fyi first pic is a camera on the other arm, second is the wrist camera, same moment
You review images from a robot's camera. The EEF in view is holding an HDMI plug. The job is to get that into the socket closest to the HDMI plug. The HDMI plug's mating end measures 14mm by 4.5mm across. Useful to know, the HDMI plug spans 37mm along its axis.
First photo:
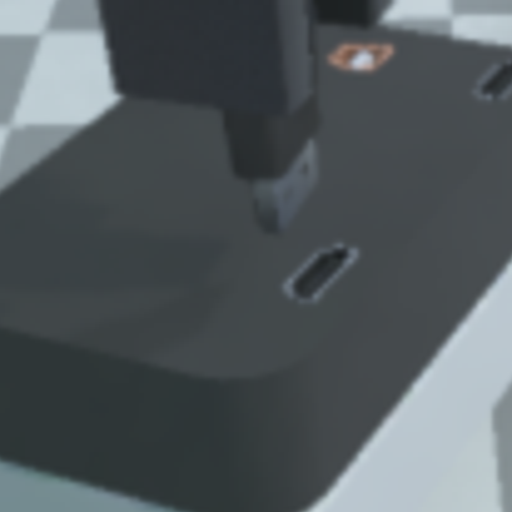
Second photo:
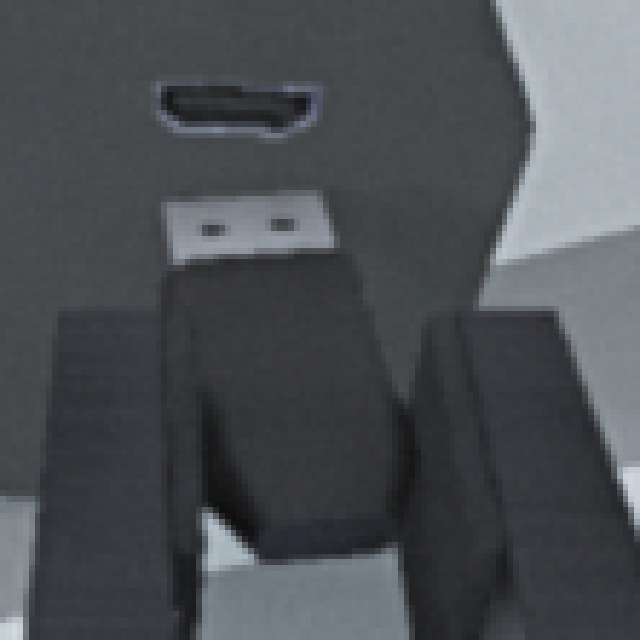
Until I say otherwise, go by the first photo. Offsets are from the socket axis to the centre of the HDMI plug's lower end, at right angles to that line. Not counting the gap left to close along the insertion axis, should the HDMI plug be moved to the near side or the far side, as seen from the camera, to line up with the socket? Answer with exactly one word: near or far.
near
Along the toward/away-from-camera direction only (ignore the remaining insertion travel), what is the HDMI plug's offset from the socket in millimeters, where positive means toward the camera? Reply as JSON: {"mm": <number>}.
{"mm": -2}
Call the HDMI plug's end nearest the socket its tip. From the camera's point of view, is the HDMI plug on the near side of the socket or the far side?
The far side.
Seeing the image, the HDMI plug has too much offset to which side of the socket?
The left
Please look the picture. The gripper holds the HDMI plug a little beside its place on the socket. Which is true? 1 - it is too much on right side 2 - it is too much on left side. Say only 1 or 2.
2
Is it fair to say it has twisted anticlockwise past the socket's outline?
Yes
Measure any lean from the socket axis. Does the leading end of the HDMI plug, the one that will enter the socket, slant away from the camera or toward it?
away
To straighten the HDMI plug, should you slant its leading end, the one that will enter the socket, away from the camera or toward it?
toward
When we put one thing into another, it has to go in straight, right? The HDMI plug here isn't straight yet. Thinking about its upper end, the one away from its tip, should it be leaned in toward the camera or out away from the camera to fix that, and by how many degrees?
Out away from the camera, 5 degrees.
